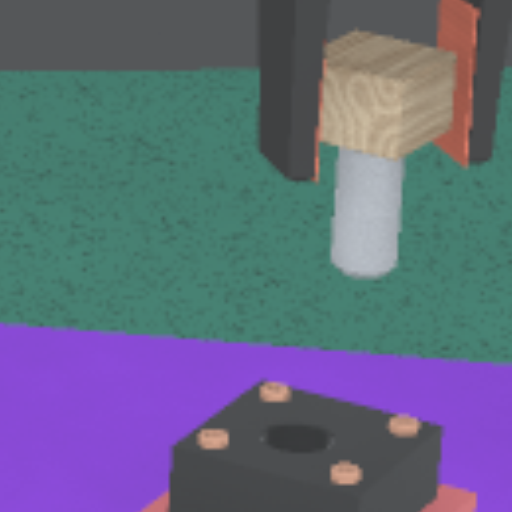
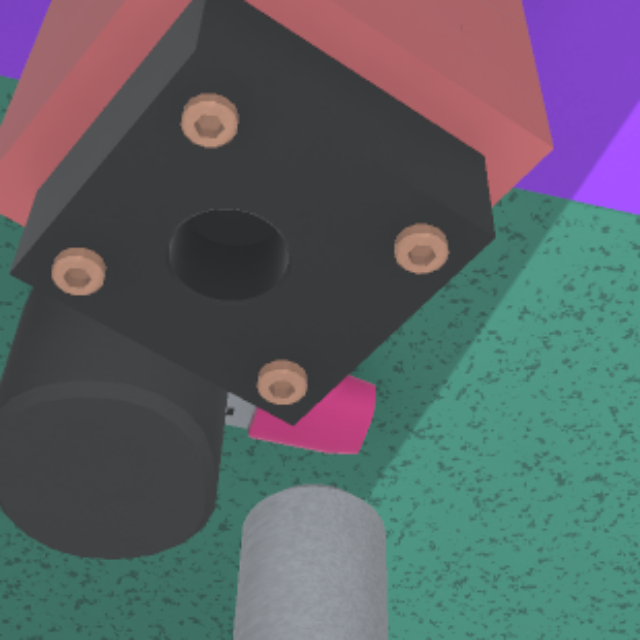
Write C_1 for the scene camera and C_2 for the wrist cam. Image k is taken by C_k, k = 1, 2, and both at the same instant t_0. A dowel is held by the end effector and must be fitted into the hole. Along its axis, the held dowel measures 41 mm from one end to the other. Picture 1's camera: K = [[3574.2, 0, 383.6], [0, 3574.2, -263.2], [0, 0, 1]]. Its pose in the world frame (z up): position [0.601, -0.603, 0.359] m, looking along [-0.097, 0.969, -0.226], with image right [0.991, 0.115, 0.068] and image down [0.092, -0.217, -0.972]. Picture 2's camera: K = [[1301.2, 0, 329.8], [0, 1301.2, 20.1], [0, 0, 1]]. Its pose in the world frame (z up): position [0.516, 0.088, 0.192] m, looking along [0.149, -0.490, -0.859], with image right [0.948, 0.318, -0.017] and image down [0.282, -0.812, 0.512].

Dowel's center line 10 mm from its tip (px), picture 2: (311, 628)
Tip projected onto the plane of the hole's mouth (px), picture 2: (323, 259)
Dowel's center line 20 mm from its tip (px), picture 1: (370, 164)
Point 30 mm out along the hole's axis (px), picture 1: (307, 282)
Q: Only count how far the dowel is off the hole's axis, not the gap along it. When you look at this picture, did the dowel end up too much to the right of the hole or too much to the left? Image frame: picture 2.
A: right
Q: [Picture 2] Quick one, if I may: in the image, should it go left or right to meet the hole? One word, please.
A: left
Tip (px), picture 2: (314, 519)
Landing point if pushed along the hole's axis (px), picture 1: (351, 435)
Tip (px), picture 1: (363, 269)
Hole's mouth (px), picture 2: (228, 258)
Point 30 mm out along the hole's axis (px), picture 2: (198, 493)
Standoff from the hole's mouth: 32.4 mm
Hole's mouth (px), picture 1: (297, 437)
